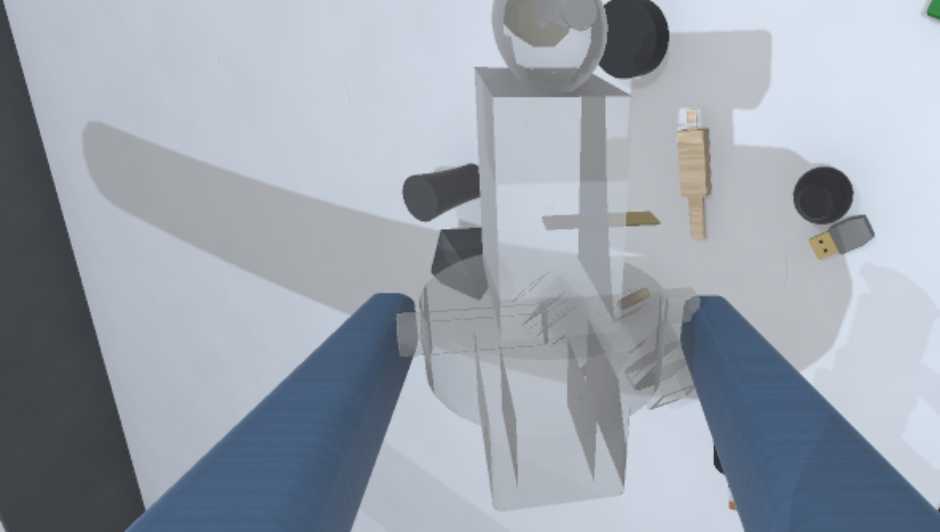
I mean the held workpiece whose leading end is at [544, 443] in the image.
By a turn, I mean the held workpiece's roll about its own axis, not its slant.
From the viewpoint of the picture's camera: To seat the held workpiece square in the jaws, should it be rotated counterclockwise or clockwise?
Clockwise
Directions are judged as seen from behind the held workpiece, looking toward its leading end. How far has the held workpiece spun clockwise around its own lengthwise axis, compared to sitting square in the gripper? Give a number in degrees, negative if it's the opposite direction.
-10.2
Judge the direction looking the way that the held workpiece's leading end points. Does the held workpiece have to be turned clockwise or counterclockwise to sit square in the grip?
Clockwise
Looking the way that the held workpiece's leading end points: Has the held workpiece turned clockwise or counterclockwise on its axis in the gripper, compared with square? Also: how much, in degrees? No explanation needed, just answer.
Counterclockwise, 10.2°
